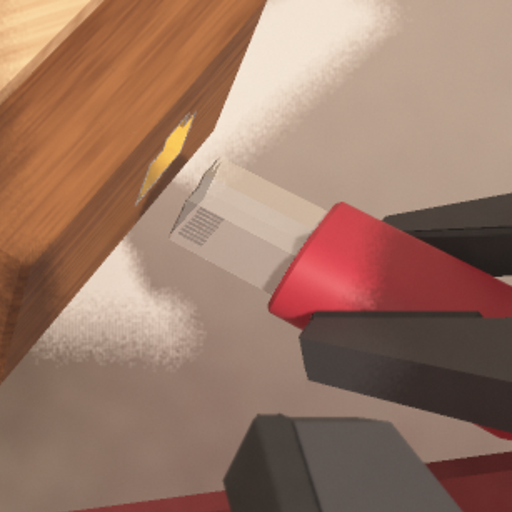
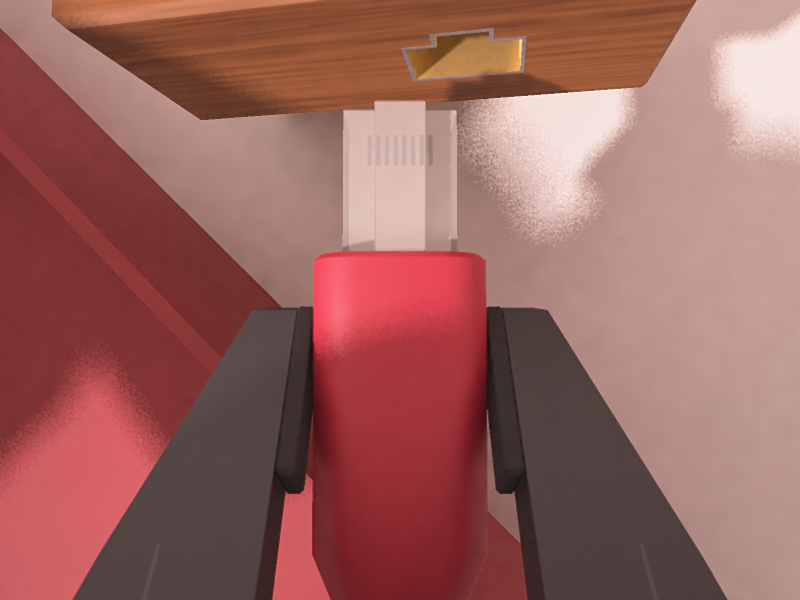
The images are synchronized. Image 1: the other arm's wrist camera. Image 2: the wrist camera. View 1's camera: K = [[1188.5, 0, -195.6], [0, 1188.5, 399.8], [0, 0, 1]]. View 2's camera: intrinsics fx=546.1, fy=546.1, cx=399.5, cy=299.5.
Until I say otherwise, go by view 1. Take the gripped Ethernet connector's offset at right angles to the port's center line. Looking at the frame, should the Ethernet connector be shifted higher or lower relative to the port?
Higher

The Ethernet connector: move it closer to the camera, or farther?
Farther

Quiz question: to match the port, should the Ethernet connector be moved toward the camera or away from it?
Away from it

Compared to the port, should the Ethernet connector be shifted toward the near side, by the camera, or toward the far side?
Toward the far side, 7 mm.
